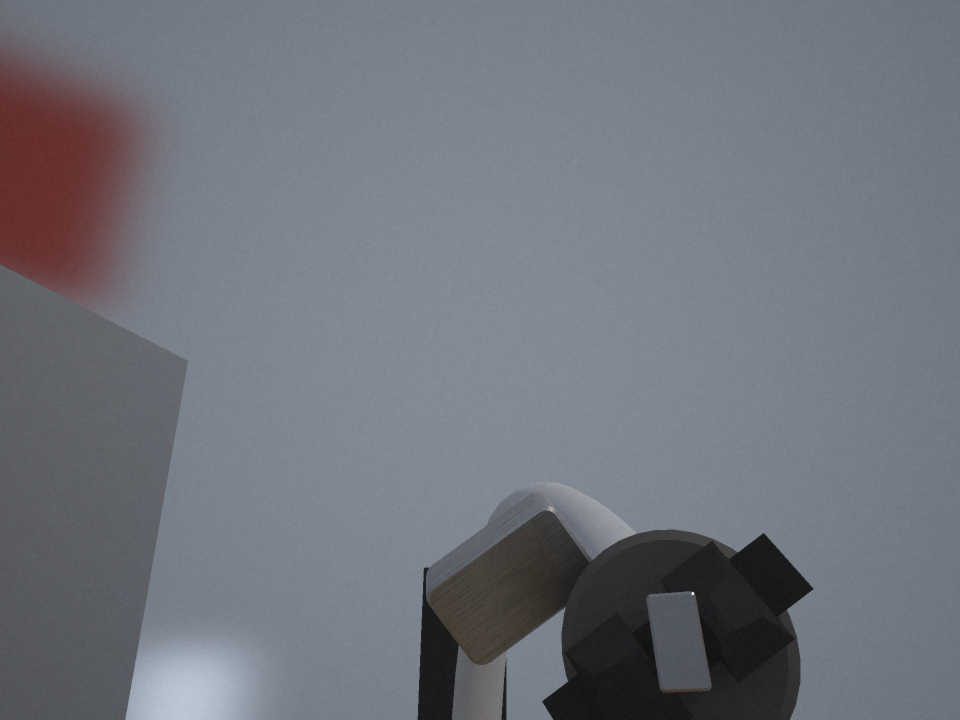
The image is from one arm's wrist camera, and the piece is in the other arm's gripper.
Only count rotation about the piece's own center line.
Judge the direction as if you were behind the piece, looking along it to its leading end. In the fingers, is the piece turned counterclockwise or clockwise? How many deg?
31 degrees counterclockwise
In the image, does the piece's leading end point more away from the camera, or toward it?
toward
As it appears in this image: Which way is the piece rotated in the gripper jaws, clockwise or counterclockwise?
clockwise
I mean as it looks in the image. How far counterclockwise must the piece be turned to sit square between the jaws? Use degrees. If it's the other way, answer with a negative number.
31
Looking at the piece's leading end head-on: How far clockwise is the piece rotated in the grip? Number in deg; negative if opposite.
31
